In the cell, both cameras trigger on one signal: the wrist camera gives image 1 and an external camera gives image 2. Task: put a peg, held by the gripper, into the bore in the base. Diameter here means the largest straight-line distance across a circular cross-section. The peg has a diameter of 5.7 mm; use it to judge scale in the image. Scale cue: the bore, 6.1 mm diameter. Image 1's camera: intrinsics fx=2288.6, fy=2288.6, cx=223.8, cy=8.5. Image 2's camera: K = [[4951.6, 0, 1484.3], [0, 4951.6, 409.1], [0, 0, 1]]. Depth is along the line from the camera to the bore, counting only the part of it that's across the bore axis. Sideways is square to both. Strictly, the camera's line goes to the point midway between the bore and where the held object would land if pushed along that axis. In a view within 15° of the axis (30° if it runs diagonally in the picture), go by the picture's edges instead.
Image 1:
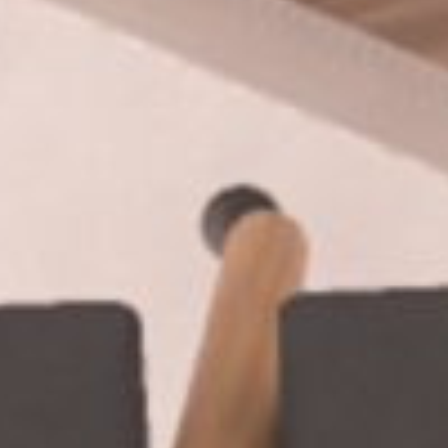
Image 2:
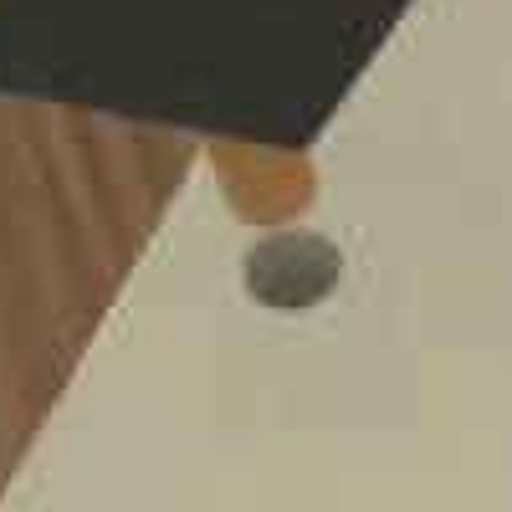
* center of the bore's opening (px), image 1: [242, 225]
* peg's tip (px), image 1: [267, 249]
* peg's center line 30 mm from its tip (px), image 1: [236, 402]
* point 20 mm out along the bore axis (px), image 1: [250, 310]
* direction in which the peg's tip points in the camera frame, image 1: [0.08, -0.18, 0.98]
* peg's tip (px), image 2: [270, 186]
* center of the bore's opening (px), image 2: [292, 268]
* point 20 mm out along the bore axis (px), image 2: [233, 86]
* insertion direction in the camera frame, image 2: [-0.04, 0.50, 0.86]
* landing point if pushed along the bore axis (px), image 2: [289, 247]
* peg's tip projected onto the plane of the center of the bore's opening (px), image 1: [263, 222]
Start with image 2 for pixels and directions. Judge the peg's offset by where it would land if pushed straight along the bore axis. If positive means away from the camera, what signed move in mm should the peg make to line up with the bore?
-1.5 mm
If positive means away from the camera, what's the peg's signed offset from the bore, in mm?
+1.5 mm
